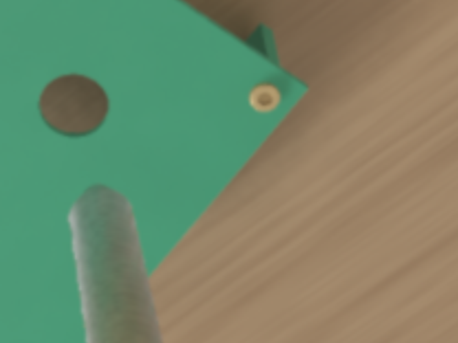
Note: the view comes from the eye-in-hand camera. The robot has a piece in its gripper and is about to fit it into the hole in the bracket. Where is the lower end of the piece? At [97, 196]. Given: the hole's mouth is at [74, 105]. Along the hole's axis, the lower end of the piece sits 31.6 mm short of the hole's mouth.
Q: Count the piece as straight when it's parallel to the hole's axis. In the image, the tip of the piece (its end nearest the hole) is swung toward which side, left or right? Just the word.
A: left

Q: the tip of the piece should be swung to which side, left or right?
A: right

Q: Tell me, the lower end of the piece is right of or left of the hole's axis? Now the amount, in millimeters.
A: Right, 5.3 mm

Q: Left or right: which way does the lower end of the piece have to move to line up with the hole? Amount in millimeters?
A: Left, 5.3 mm

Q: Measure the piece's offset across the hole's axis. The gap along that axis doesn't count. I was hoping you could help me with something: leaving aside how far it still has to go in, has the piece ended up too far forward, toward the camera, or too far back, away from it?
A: forward

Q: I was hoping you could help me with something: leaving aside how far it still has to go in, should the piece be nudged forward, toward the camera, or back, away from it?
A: back
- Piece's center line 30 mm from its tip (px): [120, 316]
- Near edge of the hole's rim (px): [77, 74]
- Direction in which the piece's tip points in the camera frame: [-0.14, -0.33, 0.93]
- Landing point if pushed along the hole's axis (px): [104, 102]
